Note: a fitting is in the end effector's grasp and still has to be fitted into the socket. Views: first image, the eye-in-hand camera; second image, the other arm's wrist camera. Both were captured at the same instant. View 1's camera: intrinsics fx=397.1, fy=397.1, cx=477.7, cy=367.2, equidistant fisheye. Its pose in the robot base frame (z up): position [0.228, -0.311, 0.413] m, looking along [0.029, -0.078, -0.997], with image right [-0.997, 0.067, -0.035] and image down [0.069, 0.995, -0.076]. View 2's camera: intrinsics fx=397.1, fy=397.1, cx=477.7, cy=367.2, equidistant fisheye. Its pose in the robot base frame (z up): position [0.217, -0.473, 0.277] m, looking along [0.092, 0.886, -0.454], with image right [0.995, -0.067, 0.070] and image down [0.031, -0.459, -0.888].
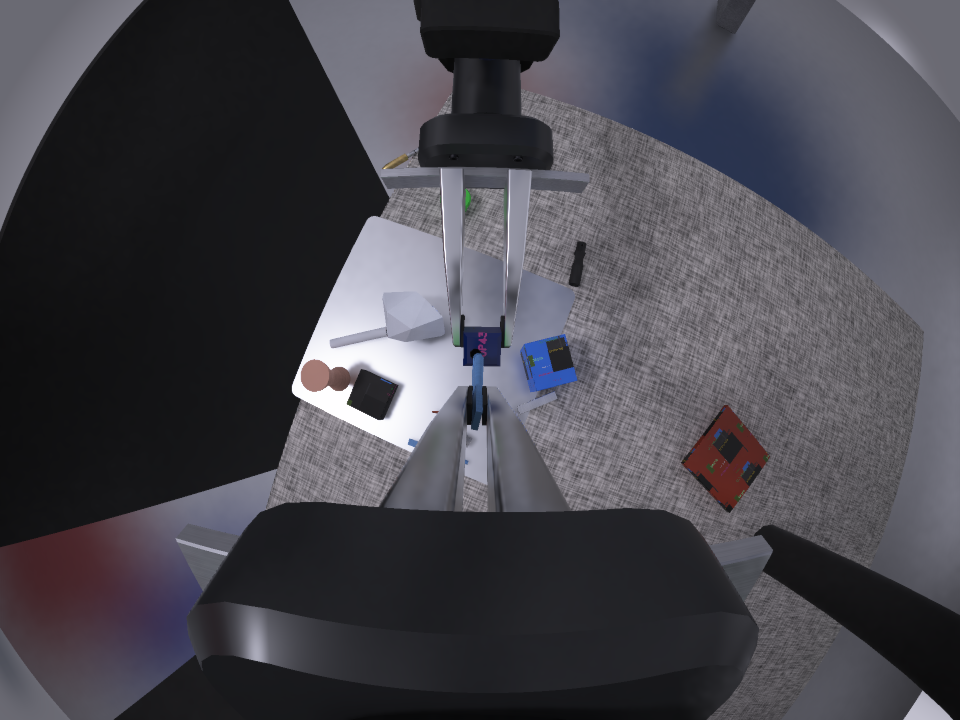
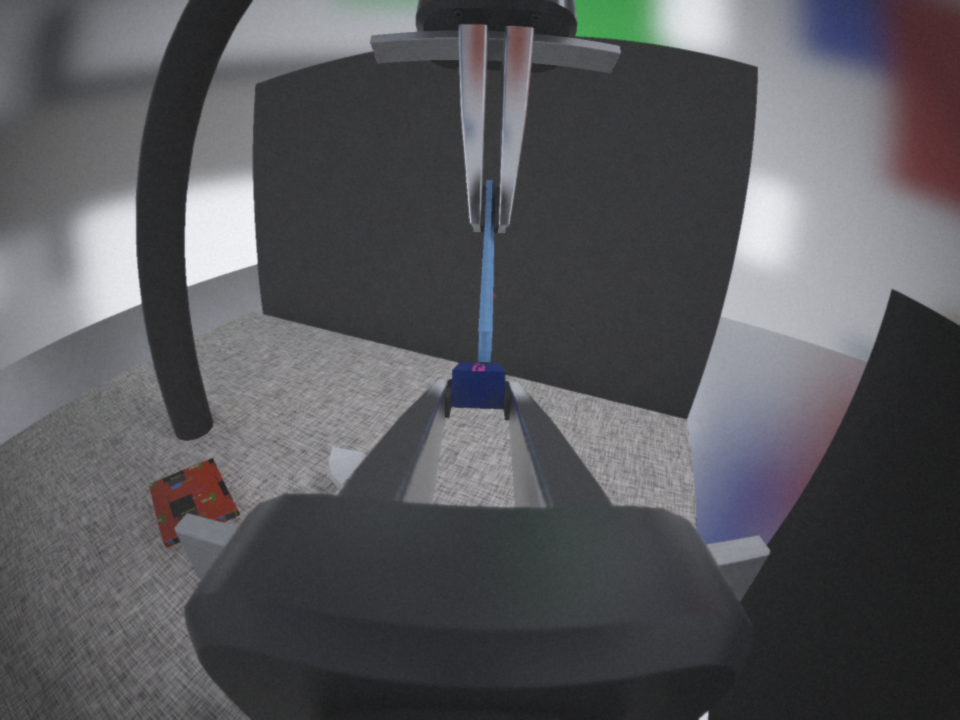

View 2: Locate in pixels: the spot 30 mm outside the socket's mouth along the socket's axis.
(490,287)
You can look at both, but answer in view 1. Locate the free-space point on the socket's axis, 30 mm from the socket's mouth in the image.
(474,373)
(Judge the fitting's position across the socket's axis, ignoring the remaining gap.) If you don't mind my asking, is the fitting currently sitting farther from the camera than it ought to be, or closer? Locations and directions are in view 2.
farther
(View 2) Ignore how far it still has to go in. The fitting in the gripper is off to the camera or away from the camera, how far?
Away from the camera, 1.4 mm.
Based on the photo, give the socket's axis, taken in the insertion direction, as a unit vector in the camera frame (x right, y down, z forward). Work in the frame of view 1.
[0.01, -0.32, 0.95]
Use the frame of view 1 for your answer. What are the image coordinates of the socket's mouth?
(475,354)
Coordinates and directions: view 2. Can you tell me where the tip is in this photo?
(484,361)
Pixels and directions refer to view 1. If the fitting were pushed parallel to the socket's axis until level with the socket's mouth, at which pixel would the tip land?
(478,357)
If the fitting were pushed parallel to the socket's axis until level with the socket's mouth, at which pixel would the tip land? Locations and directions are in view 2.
(484,363)
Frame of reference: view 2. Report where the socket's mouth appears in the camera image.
(487,363)
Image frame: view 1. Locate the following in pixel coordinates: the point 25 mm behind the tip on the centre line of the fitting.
(477,373)
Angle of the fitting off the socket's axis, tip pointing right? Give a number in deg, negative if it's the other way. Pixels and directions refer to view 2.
0
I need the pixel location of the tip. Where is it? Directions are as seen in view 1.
(478,357)
